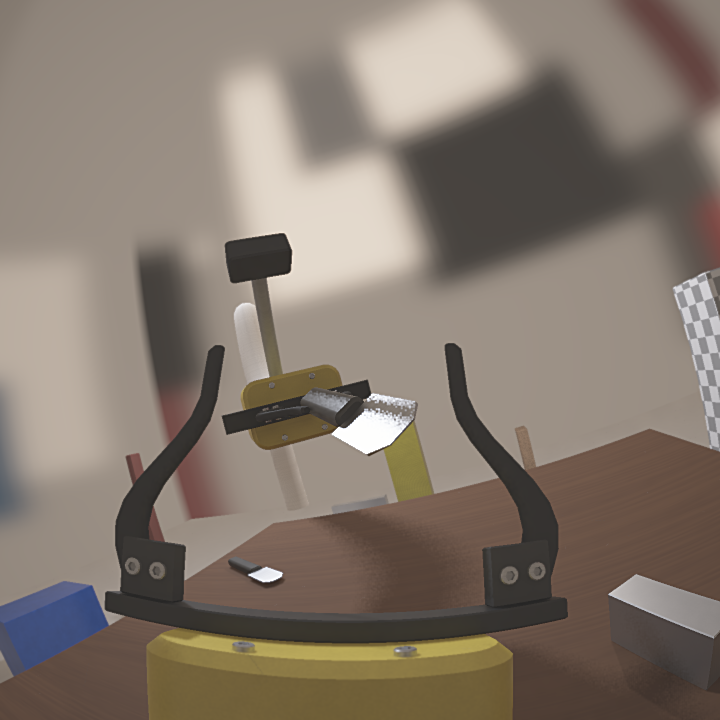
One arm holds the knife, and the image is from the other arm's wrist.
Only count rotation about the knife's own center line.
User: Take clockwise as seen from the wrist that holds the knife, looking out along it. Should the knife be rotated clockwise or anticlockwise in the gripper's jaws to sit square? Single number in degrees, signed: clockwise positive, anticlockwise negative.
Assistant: -30
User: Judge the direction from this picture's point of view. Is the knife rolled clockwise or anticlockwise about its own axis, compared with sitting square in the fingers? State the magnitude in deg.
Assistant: Anticlockwise, 30 degrees
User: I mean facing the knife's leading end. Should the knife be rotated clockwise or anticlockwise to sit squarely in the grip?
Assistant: Clockwise
